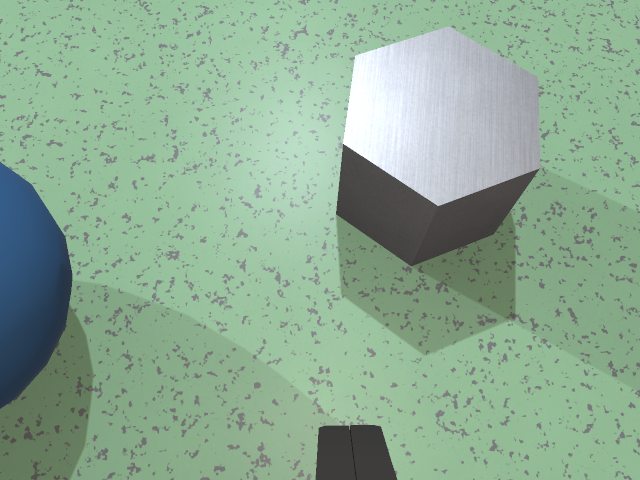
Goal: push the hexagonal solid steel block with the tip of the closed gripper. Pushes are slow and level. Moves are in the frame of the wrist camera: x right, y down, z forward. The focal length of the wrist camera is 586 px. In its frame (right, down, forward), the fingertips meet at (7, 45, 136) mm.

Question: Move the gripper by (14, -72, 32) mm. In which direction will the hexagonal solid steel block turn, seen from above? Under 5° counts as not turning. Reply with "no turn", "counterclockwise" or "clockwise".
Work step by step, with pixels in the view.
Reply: The push goes from (349, 431) to (392, 145).
In the view, it goes mostly up.
The center of mass is at (429, 151). Projected to the push's height, it's at (424, 165).
The push's line passes left of the center of mass.
Pushing up, left of the center of mass, turns it clockwise.
Answer: clockwise
